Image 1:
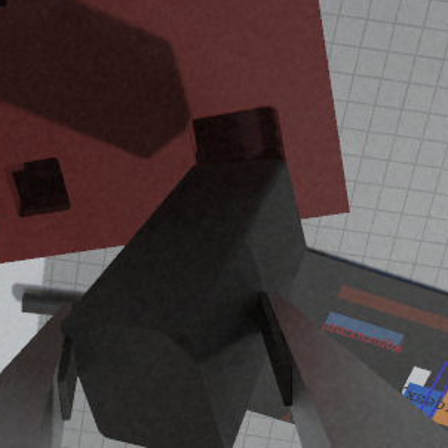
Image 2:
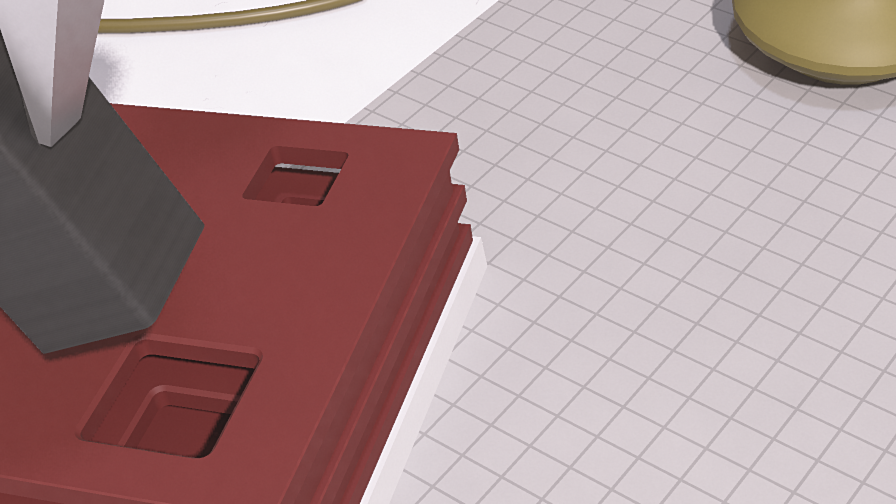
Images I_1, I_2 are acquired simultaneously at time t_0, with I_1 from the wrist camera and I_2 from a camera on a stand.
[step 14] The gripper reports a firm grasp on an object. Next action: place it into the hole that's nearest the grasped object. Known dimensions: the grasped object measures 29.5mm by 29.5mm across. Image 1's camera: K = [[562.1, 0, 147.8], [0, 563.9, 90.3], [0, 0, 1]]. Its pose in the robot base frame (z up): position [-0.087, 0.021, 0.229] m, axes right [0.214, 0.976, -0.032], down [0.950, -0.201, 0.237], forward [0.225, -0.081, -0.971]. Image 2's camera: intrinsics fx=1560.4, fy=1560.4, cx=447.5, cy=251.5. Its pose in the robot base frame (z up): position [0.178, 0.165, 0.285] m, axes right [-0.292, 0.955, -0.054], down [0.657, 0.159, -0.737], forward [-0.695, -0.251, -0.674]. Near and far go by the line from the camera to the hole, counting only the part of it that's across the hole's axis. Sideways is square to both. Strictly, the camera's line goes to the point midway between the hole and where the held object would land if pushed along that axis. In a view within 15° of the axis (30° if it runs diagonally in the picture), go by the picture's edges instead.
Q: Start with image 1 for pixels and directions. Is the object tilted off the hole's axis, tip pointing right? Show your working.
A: Tip at [247, 207]
50 mm back along its center line: [178, 324]
If it were straight, that would be at [263, 317]
The difference has a component of 86.8 px left
At about 4.71 px/mm, that's 86.8 / 4.71 = 18.4 mm
Its rear end leans asin(18.4 / 50) = 22° that way, so its tip points right
Answer: yes
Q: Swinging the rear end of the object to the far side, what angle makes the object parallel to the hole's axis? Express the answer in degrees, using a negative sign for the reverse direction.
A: -3
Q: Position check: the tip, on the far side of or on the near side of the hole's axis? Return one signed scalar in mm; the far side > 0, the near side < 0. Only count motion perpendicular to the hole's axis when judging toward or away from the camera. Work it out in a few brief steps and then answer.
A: Image 1: tip at [247, 207], hole at [237, 154]
Image 2: tip at [123, 287], hole at [170, 392]
Let g be the gap along the axis, d the offset away from image 1's camera, and s the offset to the right in image 1
s ≈ 0.8 mm
In image 1 it looks 15.6 mm out along the axis: 0.36 g + 0.93 d - 0.01 s = 15.6
In image 2 it looks 22.5 mm out along the axis: 0.73 g - 0.52 d - 0.45 s = 22.5
Solving: g = 33.9 mm, d = 3.7 mm
Answer: 3.7
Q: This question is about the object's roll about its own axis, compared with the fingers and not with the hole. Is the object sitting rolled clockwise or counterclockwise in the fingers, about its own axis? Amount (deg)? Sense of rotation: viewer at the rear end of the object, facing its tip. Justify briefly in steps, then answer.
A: Across its tip, its midline runs from [202, 208] to [297, 206]
Square in the fingers, that would run from [200, 198] to [298, 217]
So it's rolled about 13° counterclockwise
Answer: 13 deg counterclockwise
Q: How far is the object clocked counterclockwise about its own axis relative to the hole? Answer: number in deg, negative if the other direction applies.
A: 3
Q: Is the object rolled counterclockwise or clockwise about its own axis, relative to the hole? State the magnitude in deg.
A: 3 deg counterclockwise
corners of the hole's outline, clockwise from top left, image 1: [186, 121], [273, 105], [287, 187], [203, 200]
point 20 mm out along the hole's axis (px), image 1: [240, 177]
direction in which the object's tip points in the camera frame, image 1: [0.45, -0.34, 0.83]
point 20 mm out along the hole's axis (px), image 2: [146, 325]
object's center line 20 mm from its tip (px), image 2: [61, 214]
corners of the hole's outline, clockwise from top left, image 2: [137, 334], [261, 351], [205, 456], [75, 435]
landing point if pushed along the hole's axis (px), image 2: [165, 405]
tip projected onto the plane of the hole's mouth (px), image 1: [241, 163]
